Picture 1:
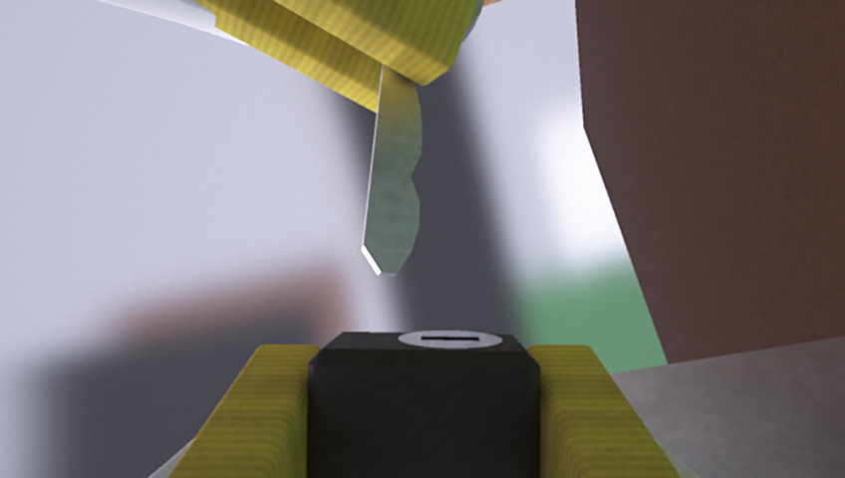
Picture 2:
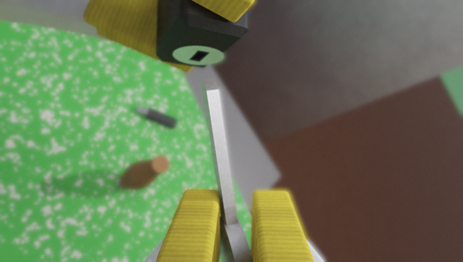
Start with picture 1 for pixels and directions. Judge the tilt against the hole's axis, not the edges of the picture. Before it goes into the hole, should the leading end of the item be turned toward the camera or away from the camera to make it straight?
away

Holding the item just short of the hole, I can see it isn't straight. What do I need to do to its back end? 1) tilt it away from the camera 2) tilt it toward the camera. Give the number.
2

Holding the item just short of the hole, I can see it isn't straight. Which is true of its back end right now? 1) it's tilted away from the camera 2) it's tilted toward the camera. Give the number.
1

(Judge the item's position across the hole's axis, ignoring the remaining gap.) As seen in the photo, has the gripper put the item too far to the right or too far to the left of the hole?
It has put it too far to the left.

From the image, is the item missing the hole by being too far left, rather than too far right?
Yes

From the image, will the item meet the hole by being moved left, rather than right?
No

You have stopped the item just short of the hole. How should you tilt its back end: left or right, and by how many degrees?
Left, 4°
